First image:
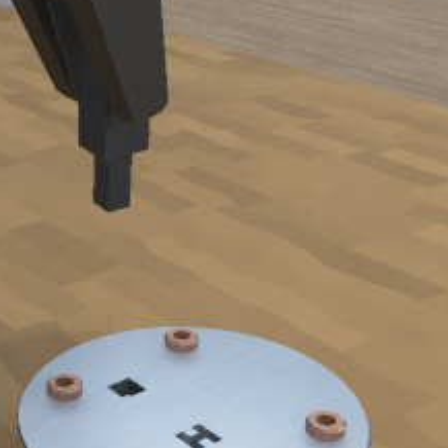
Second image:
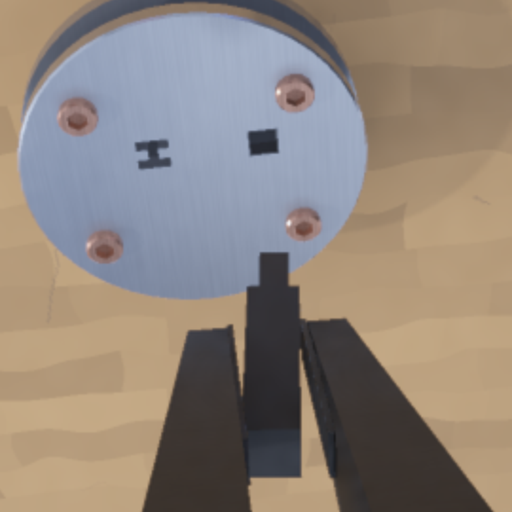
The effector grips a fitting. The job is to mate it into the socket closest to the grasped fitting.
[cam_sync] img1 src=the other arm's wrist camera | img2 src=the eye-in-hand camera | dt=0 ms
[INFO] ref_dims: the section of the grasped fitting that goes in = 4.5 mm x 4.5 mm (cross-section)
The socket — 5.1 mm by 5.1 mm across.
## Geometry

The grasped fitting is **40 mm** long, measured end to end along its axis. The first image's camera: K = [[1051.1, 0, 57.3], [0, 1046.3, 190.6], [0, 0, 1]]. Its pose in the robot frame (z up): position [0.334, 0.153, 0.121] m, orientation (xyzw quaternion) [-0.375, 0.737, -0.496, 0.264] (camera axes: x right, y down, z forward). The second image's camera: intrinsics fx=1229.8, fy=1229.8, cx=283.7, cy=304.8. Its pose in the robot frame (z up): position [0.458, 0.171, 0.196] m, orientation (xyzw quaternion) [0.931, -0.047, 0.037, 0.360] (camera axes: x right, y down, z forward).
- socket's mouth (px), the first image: [126, 388]
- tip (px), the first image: [111, 204]
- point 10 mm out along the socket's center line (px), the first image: [127, 341]
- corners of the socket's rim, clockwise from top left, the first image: [107, 386], [128, 378], [145, 389], [124, 398]
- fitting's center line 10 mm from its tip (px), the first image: [113, 152]
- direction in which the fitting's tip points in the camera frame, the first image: [0.00, 0.88, 0.47]
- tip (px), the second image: [274, 263]
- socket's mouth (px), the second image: [263, 142]
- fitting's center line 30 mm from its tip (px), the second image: [272, 401]
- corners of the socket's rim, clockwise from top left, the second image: [248, 132], [276, 128], [278, 152], [250, 155]
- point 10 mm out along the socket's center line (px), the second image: [268, 175]
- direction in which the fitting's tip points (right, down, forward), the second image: [0.00, -0.64, 0.77]
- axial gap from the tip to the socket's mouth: 0.0390 m
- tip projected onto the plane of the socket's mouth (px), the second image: [253, 120]
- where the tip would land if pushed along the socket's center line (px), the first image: [111, 400]

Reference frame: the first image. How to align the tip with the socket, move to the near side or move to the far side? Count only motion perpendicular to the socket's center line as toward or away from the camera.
far side

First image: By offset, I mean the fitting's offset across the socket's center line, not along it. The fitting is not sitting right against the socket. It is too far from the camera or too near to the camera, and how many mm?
Too near to the camera, by 4.2 mm.

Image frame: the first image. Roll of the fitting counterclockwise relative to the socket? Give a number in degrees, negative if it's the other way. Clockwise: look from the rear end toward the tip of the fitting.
-3

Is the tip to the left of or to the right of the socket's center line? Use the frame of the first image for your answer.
left

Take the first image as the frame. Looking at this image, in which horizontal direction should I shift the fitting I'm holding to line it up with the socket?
To the right.

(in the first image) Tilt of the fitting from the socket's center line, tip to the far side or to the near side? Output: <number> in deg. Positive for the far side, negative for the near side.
+6

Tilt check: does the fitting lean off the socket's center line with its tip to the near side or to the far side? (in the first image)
far side
